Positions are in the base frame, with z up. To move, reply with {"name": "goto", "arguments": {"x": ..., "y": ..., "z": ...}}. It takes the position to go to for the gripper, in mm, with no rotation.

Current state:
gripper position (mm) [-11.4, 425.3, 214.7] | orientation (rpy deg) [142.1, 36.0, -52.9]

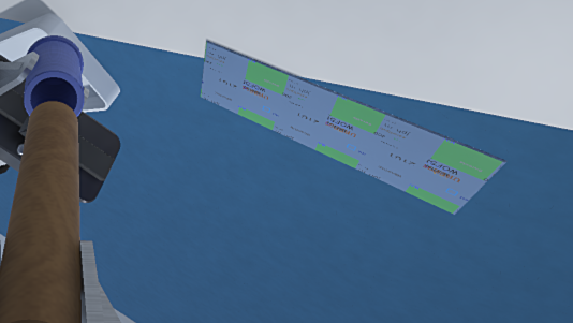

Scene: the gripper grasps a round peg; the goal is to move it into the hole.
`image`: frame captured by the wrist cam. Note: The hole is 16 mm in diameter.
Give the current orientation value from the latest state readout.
[142.1, 36.0, -52.9]
